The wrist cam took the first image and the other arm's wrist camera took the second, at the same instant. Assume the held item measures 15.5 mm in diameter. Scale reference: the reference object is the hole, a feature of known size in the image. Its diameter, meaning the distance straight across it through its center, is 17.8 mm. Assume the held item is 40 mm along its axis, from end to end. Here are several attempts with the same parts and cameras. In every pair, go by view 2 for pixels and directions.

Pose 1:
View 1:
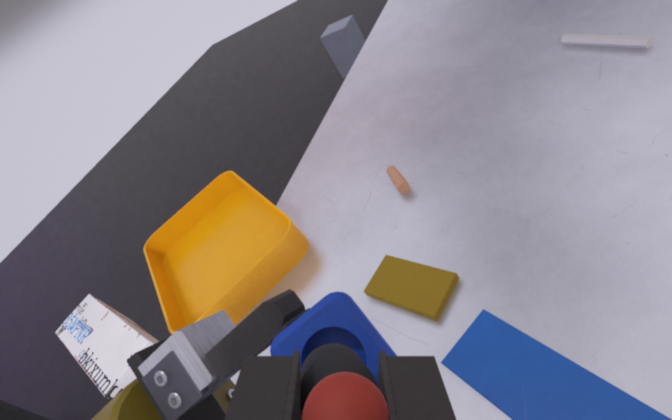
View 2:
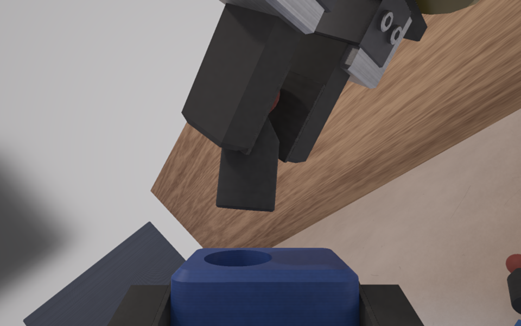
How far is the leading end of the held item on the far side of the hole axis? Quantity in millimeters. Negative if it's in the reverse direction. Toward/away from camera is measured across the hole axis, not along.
-1
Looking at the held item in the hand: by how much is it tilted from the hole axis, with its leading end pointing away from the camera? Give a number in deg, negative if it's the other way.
-6
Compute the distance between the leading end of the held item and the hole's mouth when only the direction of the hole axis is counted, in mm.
12 mm

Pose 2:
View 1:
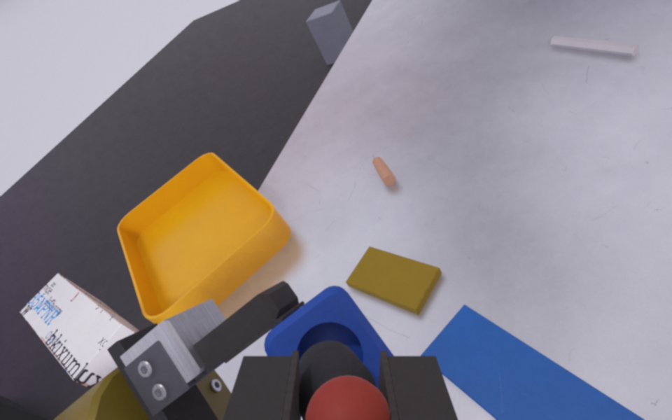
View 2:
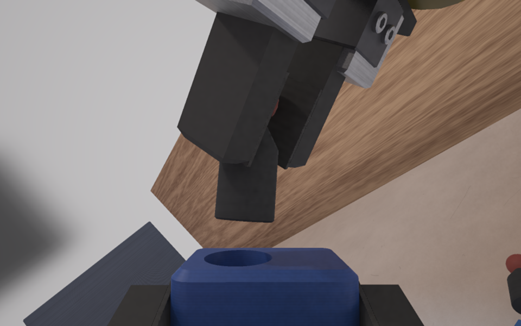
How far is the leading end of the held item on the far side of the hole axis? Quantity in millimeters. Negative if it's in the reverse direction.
-1
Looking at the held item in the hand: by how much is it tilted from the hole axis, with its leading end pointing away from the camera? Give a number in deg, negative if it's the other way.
-5
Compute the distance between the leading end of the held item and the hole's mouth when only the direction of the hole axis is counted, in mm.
10 mm
